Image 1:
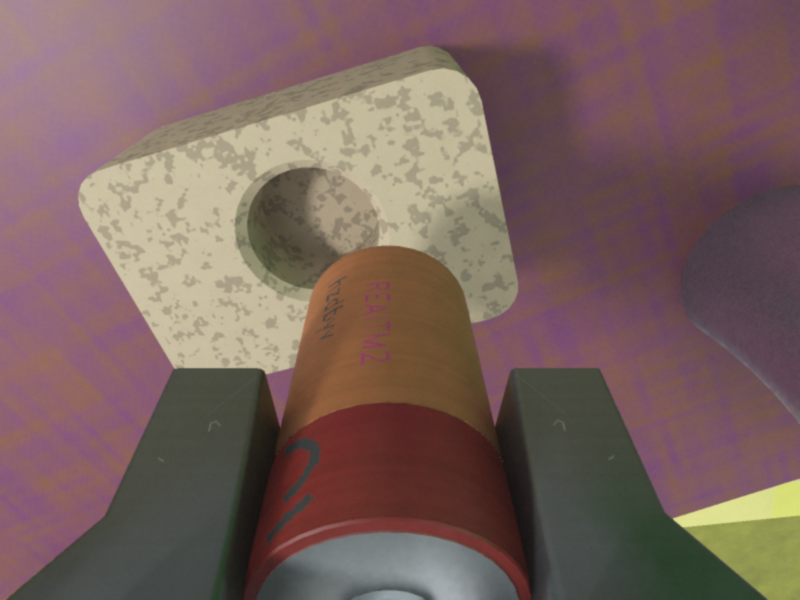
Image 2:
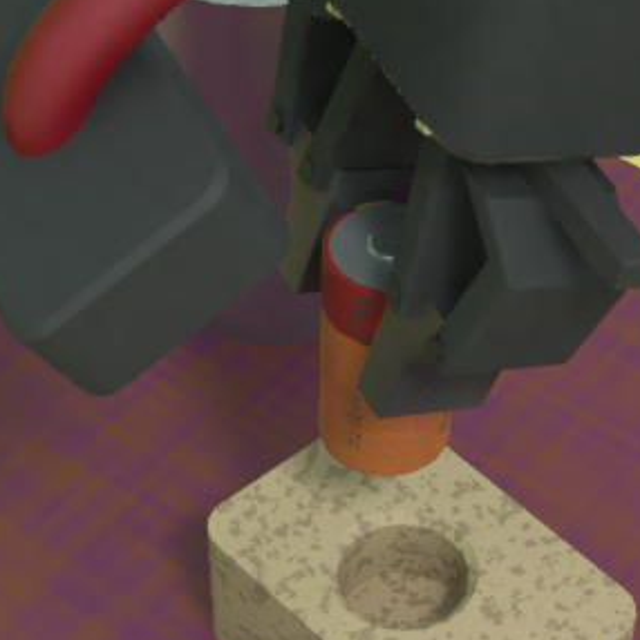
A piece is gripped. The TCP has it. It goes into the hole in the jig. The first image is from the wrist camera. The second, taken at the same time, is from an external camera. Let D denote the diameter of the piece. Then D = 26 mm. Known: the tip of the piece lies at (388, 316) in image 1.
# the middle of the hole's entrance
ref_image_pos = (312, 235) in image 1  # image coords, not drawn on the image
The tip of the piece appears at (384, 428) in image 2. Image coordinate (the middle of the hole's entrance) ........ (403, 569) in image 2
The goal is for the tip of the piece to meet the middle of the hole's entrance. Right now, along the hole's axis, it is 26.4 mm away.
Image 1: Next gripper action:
Shift the piece 15 mm to the left. Then guide it straight in.
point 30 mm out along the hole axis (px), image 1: (291, 313)
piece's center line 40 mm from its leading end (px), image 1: (387, 522)
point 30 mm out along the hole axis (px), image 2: (406, 472)
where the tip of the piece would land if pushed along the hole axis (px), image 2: (382, 513)
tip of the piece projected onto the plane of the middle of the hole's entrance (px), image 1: (387, 248)
